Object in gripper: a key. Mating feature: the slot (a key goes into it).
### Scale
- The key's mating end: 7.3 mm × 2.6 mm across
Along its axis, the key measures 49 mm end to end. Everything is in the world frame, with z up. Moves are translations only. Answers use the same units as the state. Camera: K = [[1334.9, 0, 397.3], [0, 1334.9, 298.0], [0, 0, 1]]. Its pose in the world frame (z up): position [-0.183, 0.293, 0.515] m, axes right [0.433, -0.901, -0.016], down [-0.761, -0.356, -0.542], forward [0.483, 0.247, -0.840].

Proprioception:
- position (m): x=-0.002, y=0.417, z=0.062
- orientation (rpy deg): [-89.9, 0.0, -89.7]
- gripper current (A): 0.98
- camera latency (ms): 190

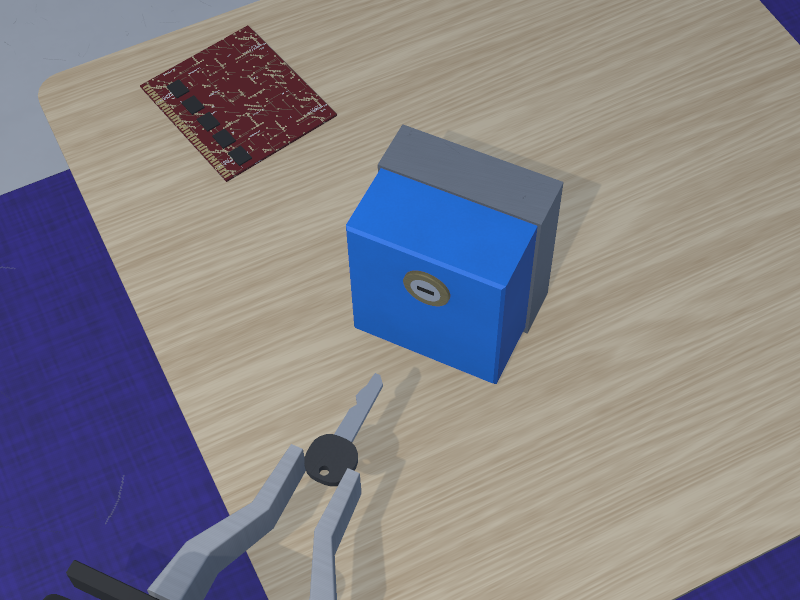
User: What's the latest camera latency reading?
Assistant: 190 ms
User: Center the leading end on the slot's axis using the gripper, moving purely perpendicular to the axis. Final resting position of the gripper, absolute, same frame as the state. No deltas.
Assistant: x=-0.002, y=0.417, z=0.062
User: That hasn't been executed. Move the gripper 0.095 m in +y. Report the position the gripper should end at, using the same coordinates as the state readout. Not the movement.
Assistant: x=-0.002, y=0.512, z=0.062
